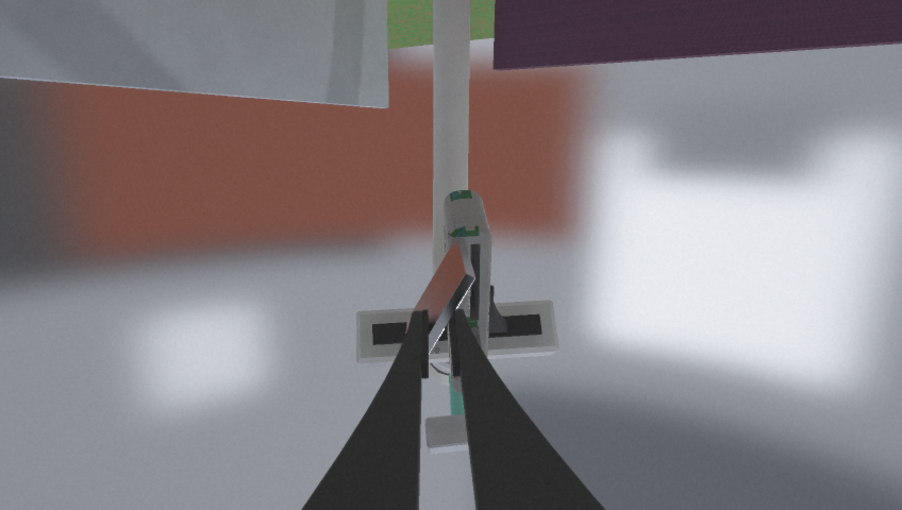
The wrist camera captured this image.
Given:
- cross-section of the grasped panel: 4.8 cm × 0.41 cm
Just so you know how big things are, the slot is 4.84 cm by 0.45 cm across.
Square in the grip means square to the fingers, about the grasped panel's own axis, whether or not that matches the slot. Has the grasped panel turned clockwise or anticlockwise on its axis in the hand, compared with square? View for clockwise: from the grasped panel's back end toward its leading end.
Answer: Clockwise
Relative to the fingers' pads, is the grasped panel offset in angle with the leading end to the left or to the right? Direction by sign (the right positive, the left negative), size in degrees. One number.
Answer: 0
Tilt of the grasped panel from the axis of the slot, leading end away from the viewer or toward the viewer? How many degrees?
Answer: 18° away
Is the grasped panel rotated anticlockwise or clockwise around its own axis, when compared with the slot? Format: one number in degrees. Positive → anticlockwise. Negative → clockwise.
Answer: -32
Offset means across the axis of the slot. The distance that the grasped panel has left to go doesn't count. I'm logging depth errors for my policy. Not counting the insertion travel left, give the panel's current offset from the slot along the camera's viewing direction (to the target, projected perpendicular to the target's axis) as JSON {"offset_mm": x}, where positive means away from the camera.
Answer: {"offset_mm": -11.8}
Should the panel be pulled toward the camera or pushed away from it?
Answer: pushed
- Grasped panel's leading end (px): (435, 280)
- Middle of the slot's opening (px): (474, 284)
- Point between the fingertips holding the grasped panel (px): (438, 314)
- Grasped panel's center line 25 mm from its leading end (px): (436, 300)
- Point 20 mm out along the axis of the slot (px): (479, 311)
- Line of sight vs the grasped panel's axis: 19°
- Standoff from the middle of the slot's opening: 8.2 mm
